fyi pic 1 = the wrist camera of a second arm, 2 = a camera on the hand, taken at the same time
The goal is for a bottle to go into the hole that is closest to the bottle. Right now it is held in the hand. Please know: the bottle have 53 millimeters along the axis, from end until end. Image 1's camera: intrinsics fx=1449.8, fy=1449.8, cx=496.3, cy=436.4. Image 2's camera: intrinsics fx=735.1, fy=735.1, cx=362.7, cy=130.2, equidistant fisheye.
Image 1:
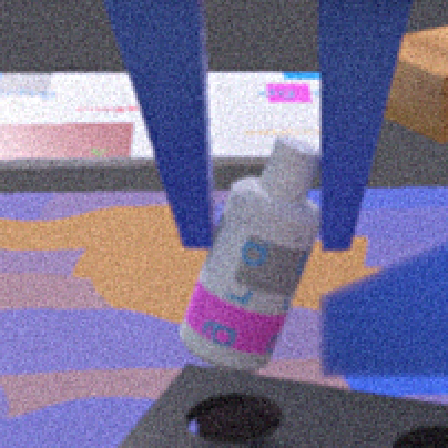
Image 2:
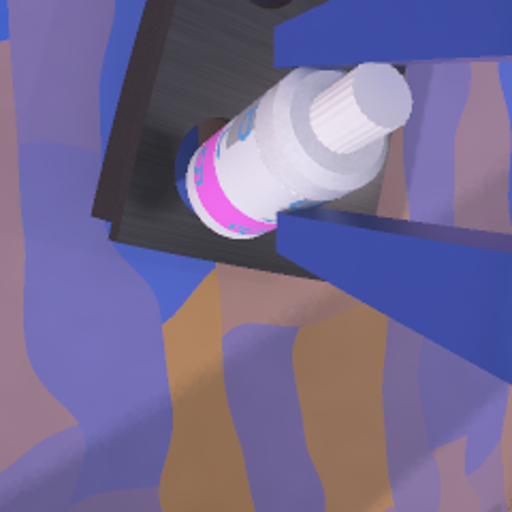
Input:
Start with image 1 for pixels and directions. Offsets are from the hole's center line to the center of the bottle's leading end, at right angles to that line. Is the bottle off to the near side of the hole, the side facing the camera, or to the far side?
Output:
far
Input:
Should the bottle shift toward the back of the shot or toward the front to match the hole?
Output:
Toward the front
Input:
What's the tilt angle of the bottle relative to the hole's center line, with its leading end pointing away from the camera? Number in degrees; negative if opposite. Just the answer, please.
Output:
-6.9
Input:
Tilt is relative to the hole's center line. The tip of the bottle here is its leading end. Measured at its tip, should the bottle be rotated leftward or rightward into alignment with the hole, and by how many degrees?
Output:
Rightward, 21.6°
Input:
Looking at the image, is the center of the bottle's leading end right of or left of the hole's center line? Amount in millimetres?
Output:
2.4 mm left
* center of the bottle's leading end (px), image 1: (221, 354)
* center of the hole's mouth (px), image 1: (234, 417)
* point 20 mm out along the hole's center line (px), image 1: (231, 342)
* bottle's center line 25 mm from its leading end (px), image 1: (257, 258)
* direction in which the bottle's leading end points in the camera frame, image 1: [-0.39, 0.86, 0.33]
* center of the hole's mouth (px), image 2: (218, 168)
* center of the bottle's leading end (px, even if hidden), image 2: (232, 189)
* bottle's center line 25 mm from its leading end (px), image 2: (290, 151)
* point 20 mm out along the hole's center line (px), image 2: (274, 175)
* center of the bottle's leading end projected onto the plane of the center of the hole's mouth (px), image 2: (196, 183)
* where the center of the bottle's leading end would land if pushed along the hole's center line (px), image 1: (224, 404)
